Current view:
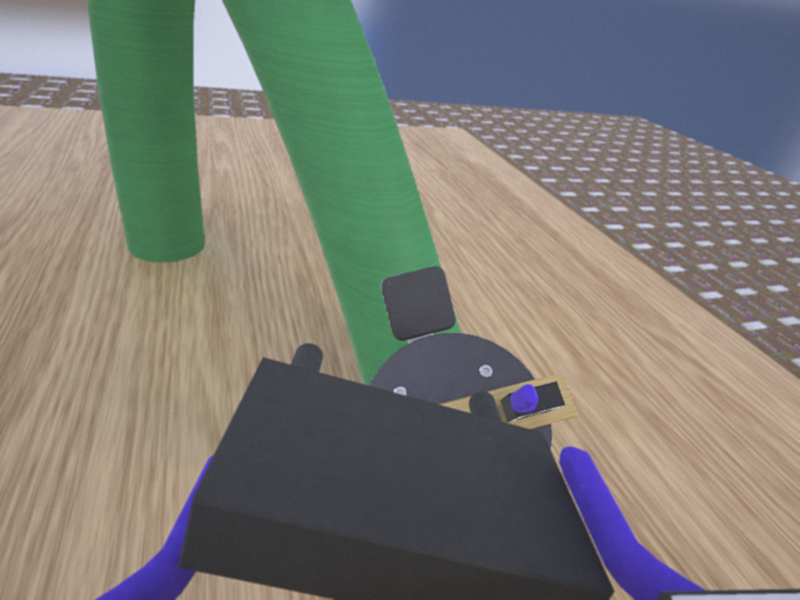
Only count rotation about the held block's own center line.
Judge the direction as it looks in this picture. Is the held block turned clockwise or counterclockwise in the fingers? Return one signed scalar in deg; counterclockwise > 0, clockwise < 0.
-18.4
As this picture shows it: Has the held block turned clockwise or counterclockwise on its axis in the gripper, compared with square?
clockwise
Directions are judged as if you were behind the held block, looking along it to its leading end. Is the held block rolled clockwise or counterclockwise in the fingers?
clockwise
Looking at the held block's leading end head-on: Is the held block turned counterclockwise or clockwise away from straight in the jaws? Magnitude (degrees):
18.4° counterclockwise
